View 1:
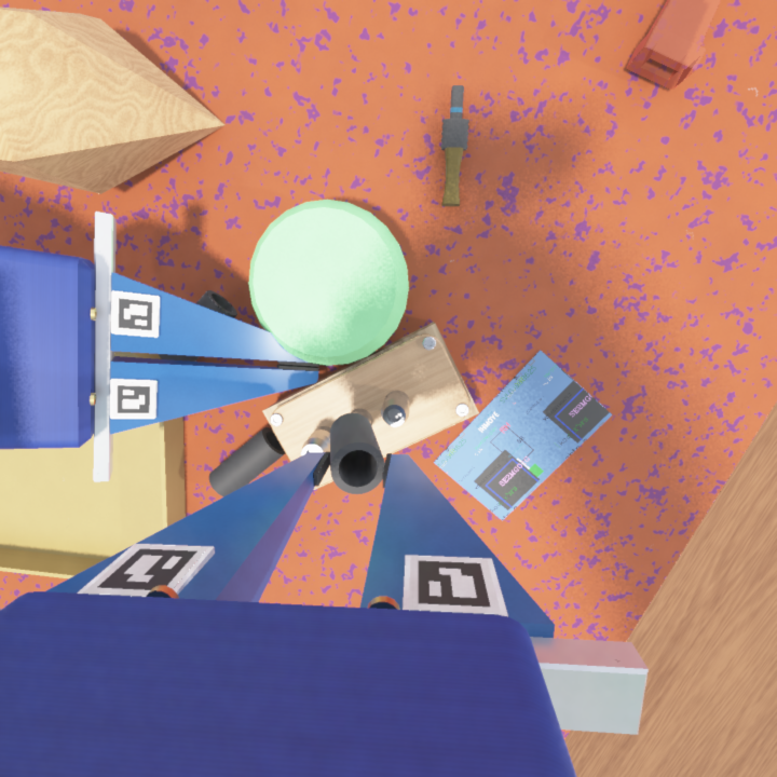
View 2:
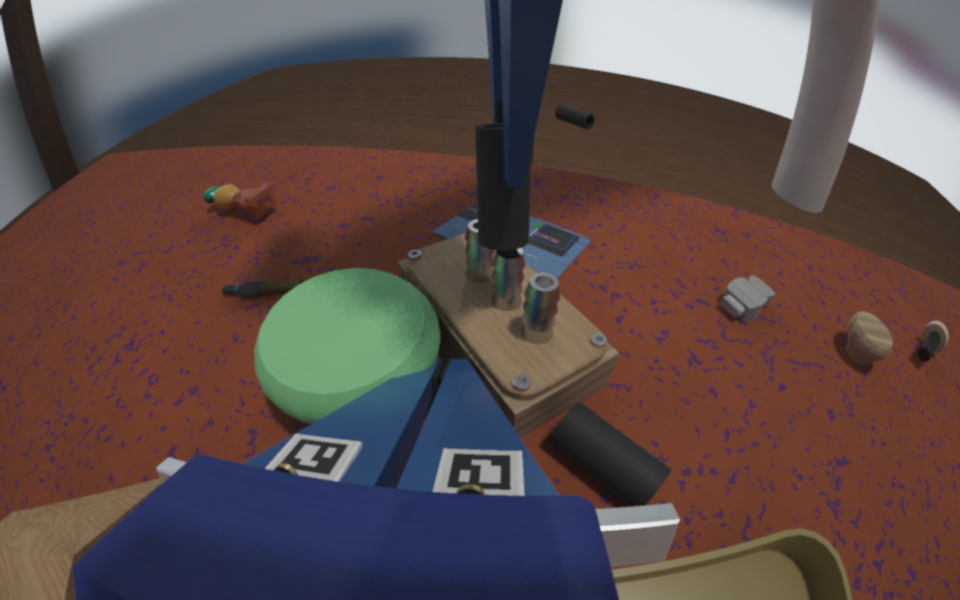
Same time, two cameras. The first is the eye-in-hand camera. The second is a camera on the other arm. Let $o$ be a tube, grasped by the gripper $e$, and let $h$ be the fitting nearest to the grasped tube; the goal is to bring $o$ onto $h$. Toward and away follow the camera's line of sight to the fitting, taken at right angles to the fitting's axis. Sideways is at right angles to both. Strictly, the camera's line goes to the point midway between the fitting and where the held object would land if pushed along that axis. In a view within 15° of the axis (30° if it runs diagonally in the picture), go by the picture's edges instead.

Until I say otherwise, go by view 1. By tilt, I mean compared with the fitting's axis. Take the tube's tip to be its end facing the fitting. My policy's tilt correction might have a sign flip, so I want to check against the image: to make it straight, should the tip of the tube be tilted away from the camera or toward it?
The tip should be tilted toward the camera.
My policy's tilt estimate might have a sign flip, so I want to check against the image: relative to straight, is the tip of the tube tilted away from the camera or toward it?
The tip is tilted away from the camera.
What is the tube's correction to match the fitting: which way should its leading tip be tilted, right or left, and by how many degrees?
Right, 10 degrees
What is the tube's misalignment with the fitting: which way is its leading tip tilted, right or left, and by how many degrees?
Left, 10 degrees
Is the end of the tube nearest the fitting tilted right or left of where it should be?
left
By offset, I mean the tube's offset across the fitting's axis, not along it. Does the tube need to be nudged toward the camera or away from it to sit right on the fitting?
Away from it
